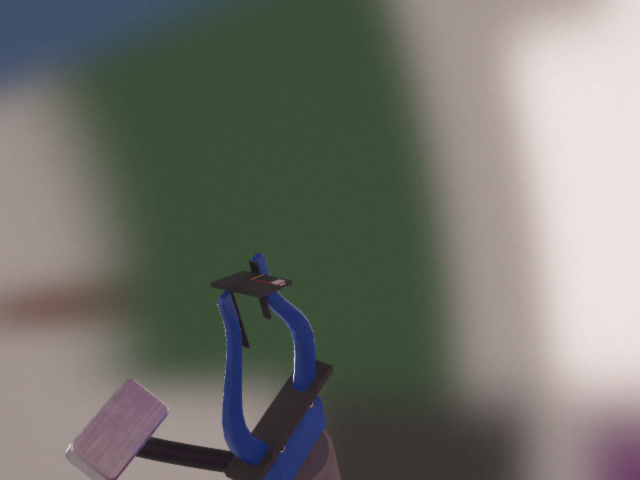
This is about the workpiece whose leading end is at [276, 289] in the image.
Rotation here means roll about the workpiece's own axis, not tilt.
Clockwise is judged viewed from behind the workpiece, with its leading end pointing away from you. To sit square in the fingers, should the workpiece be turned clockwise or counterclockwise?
clockwise
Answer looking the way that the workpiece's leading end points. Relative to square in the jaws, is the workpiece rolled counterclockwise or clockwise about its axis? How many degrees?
counterclockwise, 26.1°
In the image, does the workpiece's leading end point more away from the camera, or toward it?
toward
